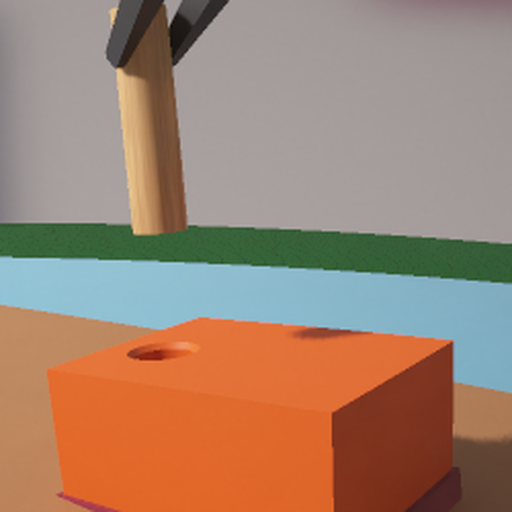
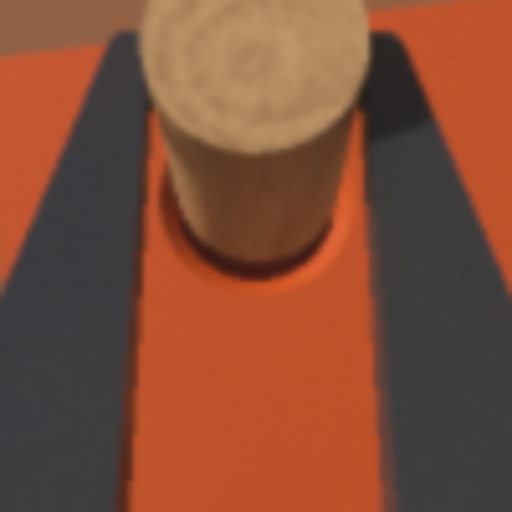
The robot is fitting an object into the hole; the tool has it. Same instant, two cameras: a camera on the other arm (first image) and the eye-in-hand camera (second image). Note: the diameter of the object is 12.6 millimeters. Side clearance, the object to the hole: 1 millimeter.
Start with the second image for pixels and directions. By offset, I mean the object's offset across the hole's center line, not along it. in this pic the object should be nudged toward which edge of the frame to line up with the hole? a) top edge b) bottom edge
a

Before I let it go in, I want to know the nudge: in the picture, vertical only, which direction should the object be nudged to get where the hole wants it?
Up
